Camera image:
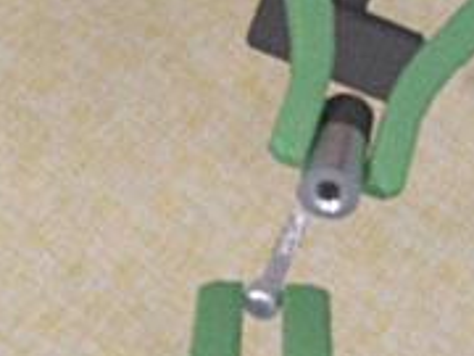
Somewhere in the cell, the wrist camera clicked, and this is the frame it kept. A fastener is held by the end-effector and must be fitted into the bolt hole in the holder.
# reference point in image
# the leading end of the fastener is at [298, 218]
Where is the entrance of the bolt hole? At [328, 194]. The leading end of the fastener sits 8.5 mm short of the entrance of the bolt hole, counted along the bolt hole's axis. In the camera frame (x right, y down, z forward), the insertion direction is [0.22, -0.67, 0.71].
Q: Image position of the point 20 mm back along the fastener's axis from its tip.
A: [265, 294]
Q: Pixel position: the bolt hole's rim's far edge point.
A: [325, 205]
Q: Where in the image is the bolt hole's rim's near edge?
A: [330, 184]
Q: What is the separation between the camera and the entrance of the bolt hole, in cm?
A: 16.0 cm
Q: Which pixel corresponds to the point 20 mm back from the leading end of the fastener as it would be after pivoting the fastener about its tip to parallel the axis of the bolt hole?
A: [277, 296]
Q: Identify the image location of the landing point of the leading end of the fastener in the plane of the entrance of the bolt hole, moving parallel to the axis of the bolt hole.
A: [305, 189]
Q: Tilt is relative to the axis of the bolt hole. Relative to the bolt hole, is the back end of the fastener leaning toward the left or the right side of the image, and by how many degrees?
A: Toward the left side, 6 degrees
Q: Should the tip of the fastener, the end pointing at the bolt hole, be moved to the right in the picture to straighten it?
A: No
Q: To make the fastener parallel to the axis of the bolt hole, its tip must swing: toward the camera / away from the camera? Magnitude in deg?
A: away, 1°
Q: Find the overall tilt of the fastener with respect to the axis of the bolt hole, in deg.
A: 6°
